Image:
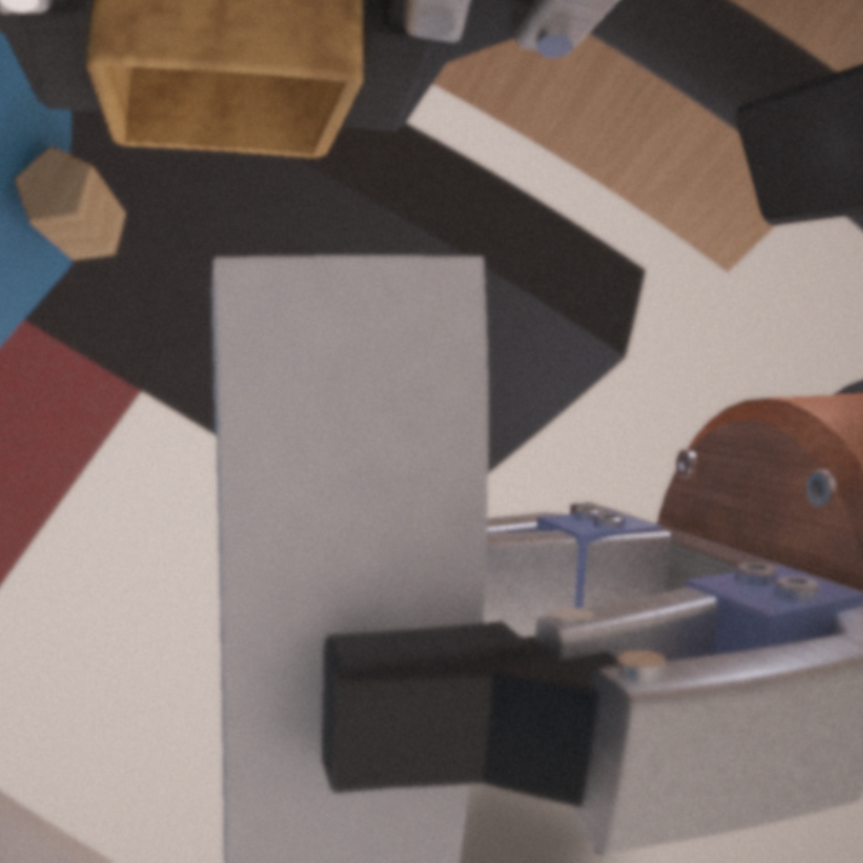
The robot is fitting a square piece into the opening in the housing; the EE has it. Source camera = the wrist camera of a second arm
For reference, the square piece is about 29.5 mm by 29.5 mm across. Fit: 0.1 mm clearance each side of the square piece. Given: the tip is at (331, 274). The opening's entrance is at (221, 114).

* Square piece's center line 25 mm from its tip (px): (335, 473)
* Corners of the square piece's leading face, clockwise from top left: (215, 258), (482, 257), (413, 287), (212, 289)
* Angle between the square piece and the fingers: 90 degrees
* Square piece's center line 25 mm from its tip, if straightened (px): (318, 474)
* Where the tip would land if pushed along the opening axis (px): (337, 106)
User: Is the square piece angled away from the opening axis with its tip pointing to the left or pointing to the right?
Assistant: Left
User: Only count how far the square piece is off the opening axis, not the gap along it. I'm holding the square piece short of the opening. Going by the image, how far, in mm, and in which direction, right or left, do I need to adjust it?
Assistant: 15 mm, left
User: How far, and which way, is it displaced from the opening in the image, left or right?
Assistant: 15 mm right
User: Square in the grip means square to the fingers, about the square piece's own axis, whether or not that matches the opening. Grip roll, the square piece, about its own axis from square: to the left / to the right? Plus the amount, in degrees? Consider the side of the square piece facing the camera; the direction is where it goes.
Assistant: 0 degrees
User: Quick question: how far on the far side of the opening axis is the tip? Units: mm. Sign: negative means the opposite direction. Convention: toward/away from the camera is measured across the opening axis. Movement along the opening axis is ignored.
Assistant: -5
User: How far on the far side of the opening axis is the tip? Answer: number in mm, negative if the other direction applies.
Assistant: -5
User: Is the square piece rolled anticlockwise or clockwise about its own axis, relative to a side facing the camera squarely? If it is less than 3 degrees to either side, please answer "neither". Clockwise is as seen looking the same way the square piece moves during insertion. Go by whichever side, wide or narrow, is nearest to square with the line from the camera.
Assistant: Clockwise
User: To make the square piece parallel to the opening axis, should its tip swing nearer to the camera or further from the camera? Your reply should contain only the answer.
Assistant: Further
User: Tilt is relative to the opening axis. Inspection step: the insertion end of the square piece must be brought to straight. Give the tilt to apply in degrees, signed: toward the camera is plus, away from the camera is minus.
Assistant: -2°
